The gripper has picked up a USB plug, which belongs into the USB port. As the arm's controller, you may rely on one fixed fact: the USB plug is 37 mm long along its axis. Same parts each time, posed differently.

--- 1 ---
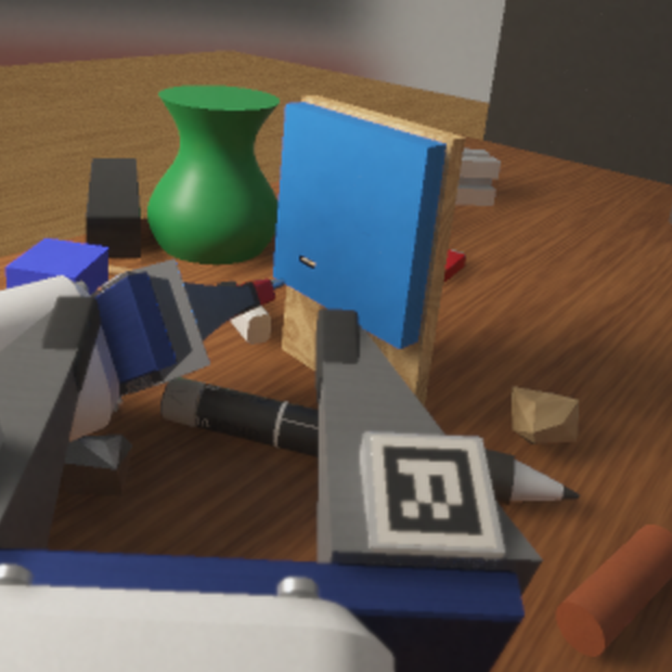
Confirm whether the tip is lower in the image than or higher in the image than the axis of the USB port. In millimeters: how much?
lower, 4 mm
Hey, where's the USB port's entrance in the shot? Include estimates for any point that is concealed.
[306, 261]
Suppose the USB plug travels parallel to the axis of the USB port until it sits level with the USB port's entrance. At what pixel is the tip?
[304, 274]

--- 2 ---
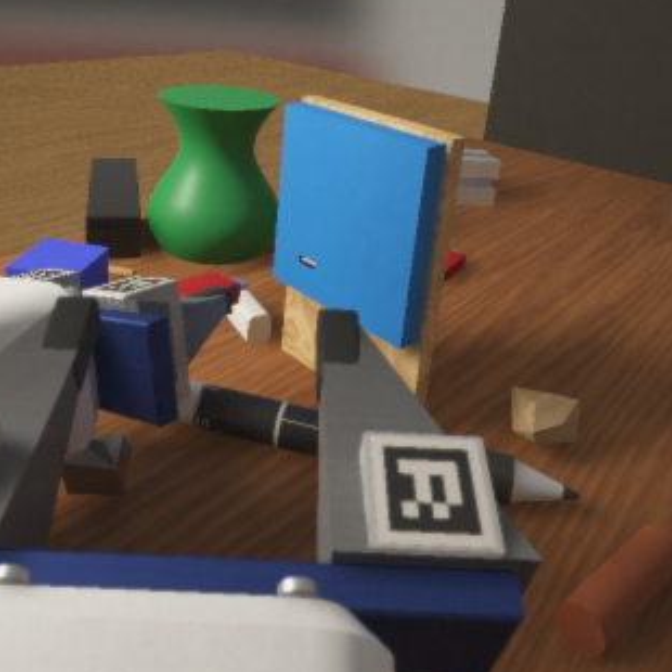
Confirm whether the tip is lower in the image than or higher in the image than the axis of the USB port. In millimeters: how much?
0 mm
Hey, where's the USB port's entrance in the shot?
[306, 261]
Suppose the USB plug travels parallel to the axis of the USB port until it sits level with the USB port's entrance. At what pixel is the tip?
[299, 265]

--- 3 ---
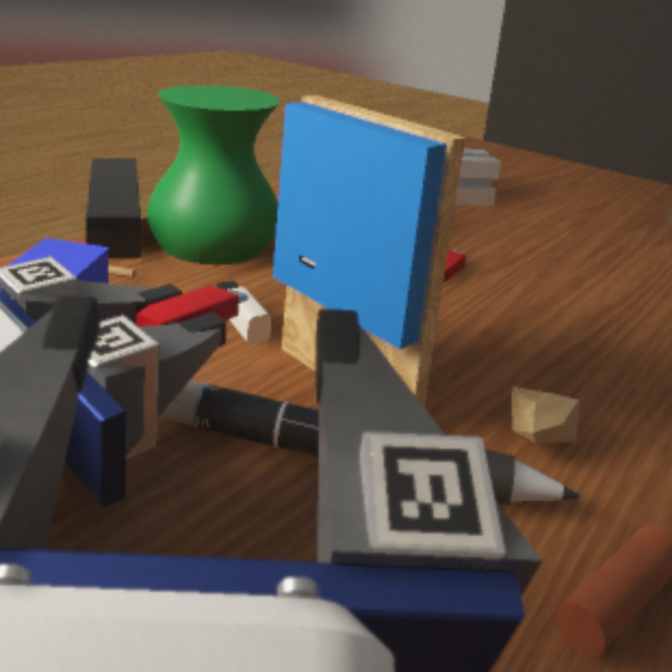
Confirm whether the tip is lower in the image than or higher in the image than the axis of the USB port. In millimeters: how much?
lower, 4 mm
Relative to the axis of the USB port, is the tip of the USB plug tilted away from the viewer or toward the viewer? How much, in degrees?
away, 8°
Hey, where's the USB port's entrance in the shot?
[306, 261]
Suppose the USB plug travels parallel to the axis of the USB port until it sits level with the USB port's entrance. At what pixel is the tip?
[304, 274]

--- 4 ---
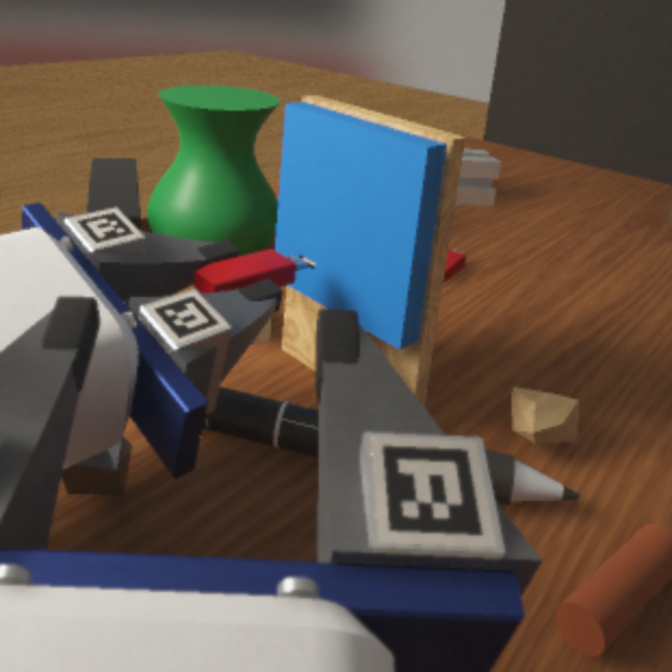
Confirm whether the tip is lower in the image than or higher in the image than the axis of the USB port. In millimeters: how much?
higher, 1 mm
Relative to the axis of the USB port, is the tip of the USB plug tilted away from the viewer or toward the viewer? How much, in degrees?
toward, 2°
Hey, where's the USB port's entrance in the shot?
[306, 261]
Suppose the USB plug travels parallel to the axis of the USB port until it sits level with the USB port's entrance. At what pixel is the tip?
[322, 254]

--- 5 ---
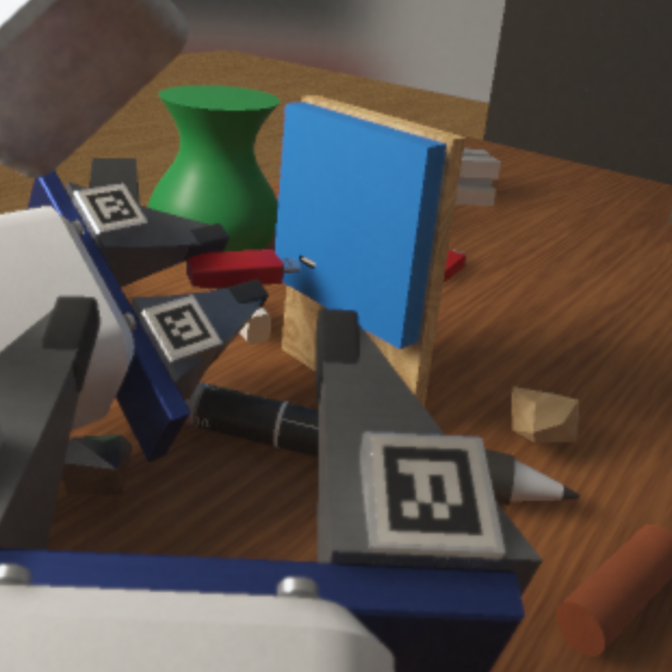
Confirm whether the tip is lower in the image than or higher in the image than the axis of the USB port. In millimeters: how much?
0 mm
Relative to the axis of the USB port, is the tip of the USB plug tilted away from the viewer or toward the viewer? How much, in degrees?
toward, 19°
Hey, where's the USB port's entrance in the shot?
[306, 261]
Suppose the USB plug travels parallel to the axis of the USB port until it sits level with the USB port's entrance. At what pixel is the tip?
[306, 261]

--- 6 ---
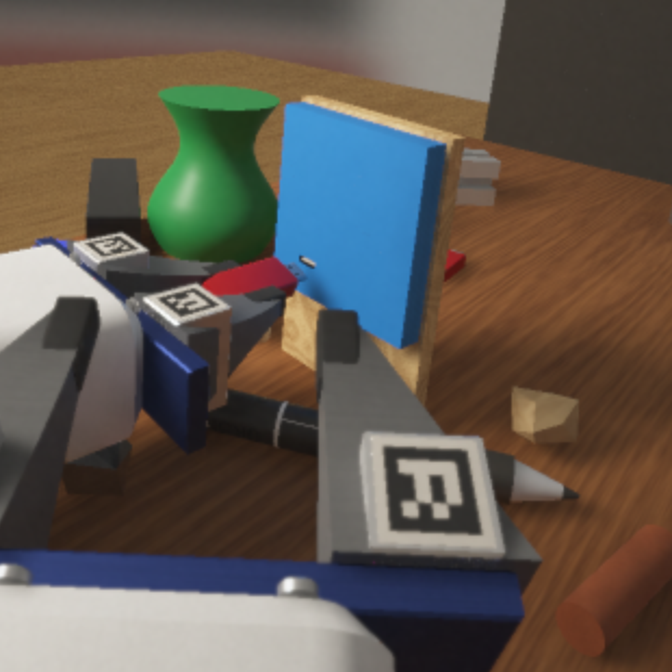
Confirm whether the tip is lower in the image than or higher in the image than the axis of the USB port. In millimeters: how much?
lower, 2 mm
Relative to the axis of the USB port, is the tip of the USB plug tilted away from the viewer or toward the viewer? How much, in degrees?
away, 1°
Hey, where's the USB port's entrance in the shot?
[306, 261]
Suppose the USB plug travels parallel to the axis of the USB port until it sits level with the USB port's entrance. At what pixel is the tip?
[310, 267]

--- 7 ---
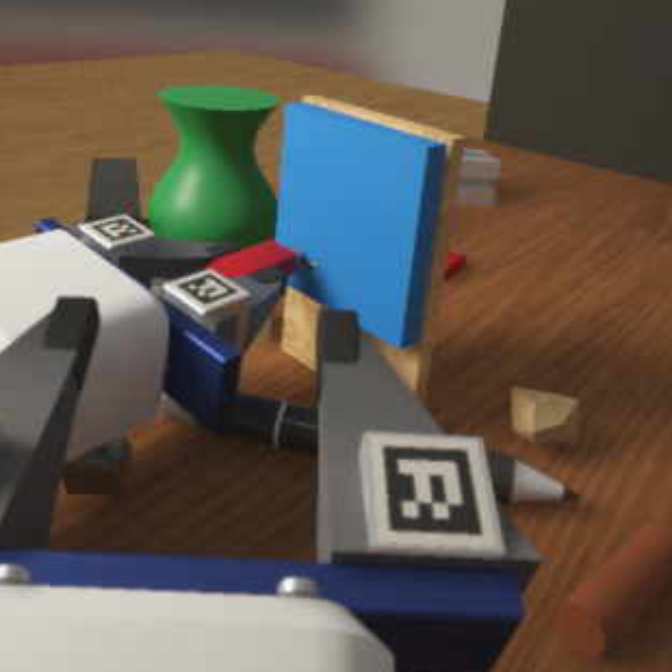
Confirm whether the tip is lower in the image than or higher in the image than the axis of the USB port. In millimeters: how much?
higher, 5 mm
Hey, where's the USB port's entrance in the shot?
[306, 261]
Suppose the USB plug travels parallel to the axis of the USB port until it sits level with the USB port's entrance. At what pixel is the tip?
[299, 250]

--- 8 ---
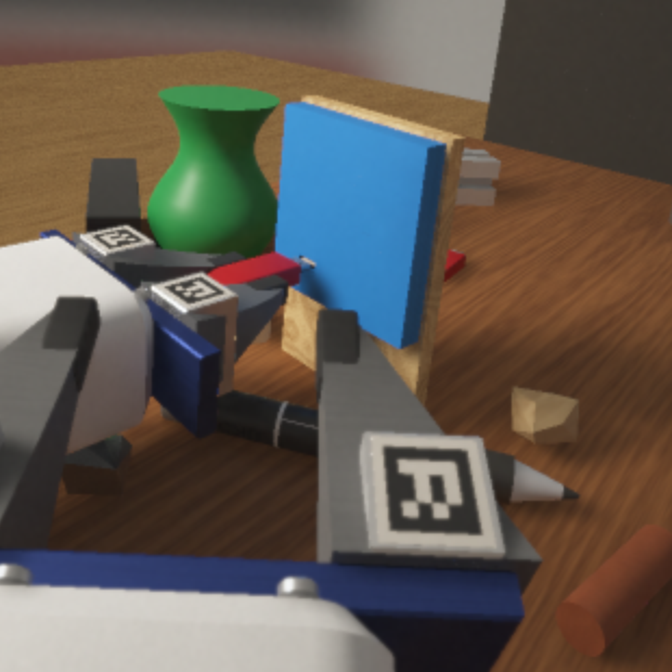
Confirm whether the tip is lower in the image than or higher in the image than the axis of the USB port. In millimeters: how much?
0 mm
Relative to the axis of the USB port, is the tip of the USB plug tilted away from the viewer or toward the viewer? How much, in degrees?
0°
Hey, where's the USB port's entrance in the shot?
[306, 261]
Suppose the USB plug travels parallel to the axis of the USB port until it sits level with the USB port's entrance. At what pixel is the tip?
[306, 261]
